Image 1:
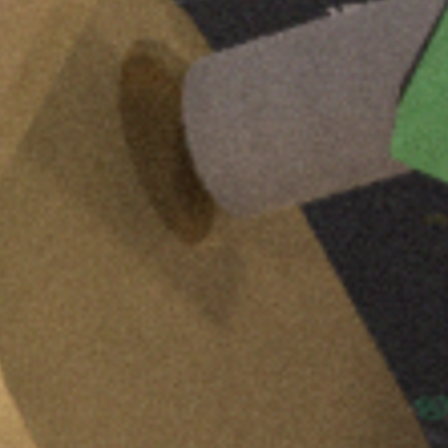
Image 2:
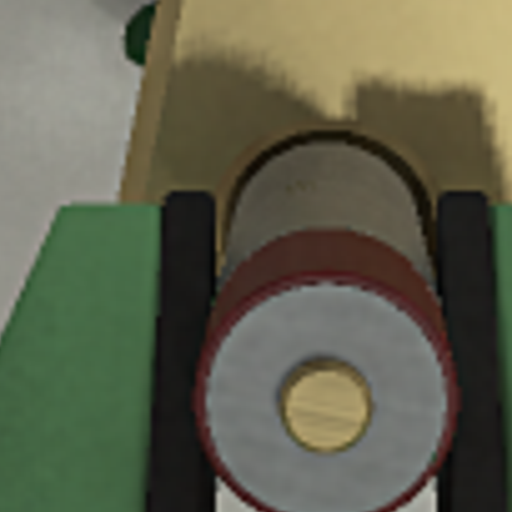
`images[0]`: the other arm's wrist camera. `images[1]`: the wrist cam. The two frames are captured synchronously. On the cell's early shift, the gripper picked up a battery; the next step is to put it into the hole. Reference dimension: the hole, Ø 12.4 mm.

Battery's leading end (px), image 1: (221, 139)
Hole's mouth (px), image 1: (177, 144)
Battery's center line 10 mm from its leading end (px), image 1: (359, 96)
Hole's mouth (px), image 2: (328, 239)
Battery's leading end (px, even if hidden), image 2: (326, 234)
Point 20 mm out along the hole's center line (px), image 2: (309, 301)
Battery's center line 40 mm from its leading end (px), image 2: (326, 381)
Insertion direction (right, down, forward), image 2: [0.05, -0.09, 0.99]
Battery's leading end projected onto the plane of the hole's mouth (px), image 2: (328, 227)
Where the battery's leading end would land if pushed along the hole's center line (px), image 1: (183, 152)
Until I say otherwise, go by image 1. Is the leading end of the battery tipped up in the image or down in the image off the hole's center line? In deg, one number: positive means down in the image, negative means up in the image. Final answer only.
-2
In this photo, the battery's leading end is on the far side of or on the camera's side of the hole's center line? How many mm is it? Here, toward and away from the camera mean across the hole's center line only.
Far side, 0.4 mm
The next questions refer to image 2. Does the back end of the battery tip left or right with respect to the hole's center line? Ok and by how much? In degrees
Right, 3°
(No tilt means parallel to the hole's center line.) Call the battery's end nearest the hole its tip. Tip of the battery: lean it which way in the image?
Right
